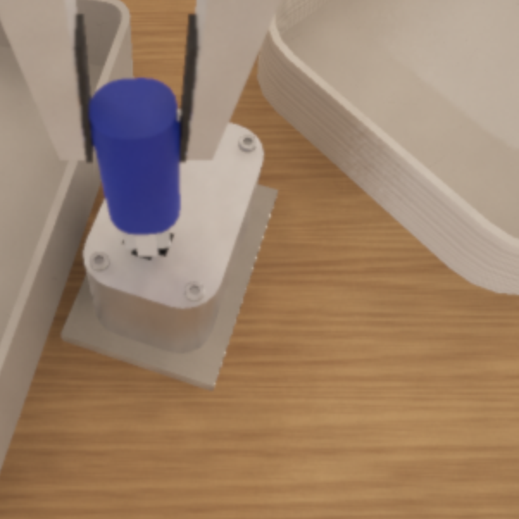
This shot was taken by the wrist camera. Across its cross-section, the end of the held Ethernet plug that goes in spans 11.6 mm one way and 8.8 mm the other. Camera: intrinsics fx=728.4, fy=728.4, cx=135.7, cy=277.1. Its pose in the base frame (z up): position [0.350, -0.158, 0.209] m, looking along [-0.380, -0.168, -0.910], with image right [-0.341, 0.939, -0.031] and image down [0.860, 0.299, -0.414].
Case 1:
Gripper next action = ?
Swing the held Ethernet plug's tail end 2° to the right, pivoting on its lower end. Roll it 20° clockwise, as seen from its tail end. Then push it straight in.
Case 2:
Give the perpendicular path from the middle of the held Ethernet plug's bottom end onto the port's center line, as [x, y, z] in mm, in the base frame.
[0.1, 0.1, 0.0]
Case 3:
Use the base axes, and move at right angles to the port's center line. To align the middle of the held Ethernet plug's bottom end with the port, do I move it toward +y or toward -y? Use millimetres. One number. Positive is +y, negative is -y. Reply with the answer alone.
0.1
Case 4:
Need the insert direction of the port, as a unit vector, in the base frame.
[0.00, 0.00, -1.00]
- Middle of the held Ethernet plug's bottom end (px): (147, 237)
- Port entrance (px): (148, 238)
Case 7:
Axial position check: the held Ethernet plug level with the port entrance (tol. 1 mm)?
Yes
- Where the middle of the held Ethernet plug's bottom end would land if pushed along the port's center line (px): (147, 238)
